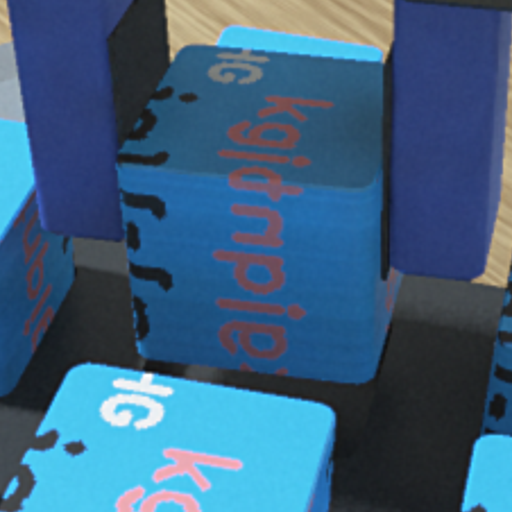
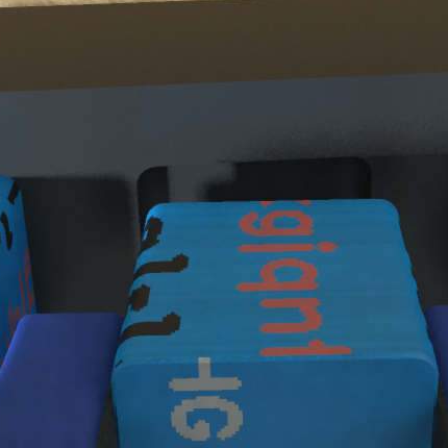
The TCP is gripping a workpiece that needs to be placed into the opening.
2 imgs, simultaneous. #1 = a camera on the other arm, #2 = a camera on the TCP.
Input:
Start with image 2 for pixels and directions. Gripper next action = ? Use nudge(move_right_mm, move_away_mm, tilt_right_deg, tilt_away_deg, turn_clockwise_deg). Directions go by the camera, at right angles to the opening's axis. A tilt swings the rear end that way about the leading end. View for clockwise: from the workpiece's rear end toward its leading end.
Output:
nudge(-1.6, 0.7, 4, 0, 0)
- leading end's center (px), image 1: [278, 301]
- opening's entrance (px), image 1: [264, 366]
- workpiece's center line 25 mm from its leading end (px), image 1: [272, 144]
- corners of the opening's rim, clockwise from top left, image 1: [183, 280], [395, 317], [355, 462], [118, 420]
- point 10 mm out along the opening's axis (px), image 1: [266, 310]
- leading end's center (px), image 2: [273, 304]
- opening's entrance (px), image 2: [257, 262]
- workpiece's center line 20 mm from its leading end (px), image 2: [275, 415]
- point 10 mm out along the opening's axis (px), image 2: [261, 305]
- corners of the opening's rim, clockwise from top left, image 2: [135, 167], [372, 155], [367, 347], [150, 361]
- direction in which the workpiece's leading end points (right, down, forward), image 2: [-0.02, -0.36, 0.93]
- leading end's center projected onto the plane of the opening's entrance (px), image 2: [267, 256]
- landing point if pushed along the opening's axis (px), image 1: [275, 364]
